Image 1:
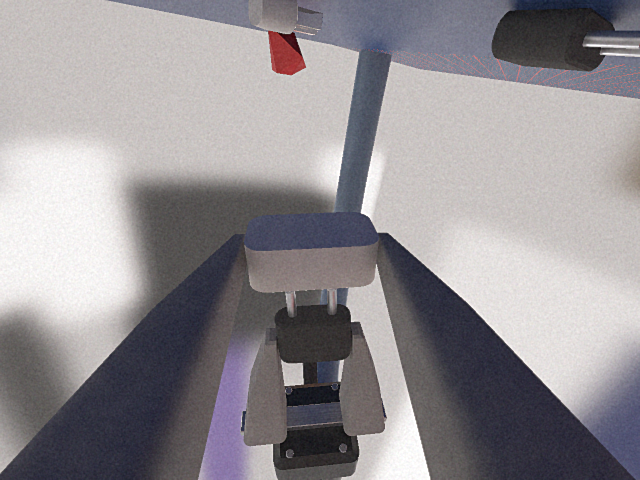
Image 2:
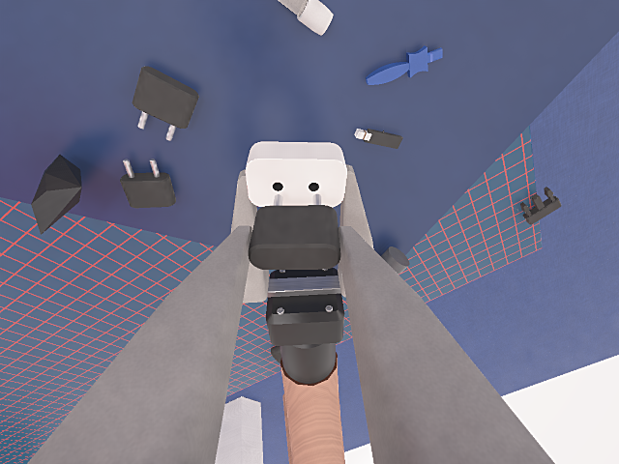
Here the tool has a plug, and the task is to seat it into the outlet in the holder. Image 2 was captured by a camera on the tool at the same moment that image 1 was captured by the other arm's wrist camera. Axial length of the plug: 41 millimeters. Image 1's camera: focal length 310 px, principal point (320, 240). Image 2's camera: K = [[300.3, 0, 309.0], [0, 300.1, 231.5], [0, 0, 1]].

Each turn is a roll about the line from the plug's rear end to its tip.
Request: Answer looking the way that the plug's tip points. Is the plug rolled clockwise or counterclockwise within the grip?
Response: counterclockwise
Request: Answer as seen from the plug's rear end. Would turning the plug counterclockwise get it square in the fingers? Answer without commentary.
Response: no
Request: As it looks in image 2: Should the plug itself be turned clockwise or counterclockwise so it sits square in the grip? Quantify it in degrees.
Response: clockwise, 3.1°
